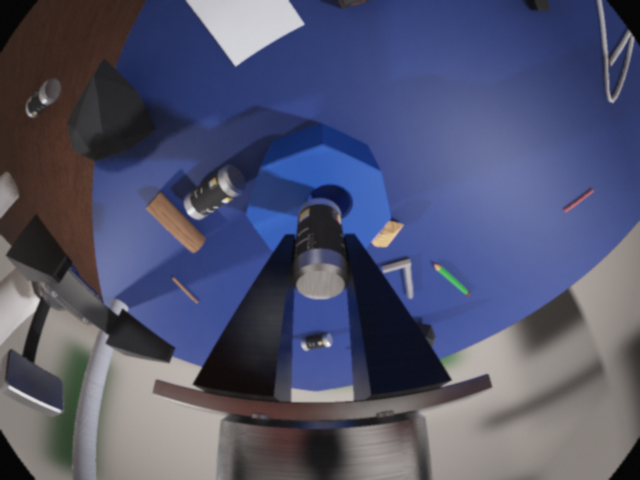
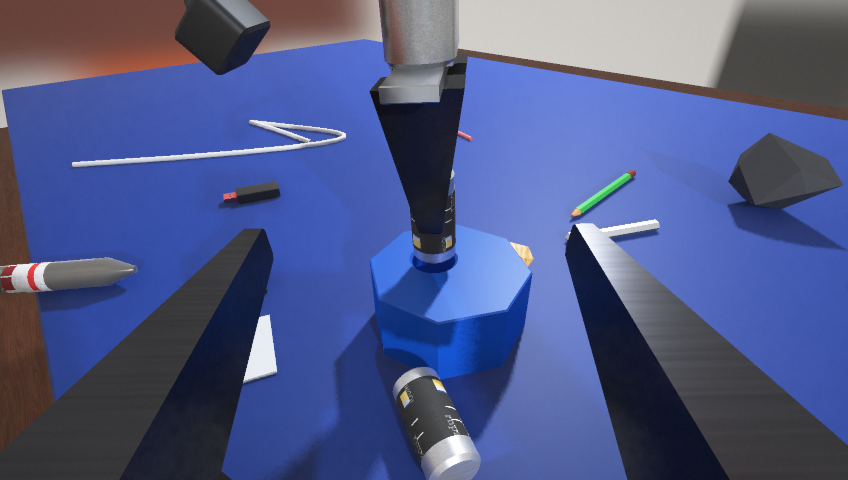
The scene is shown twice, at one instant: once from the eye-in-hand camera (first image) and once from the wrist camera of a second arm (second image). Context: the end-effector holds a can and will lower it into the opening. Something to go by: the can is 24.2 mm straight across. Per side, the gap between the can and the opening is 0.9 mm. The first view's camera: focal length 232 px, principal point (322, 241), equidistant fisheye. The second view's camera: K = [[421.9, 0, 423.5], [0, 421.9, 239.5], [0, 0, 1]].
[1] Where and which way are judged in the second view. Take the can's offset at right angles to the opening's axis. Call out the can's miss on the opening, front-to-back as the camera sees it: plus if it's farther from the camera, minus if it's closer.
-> -6 mm
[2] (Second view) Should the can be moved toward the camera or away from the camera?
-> away from the camera
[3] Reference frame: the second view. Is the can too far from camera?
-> No
